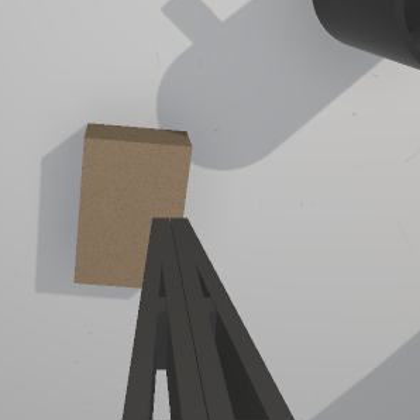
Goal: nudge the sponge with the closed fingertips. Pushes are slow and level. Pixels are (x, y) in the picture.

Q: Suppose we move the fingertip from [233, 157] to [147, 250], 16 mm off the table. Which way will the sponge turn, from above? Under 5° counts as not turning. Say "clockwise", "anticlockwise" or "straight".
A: clockwise
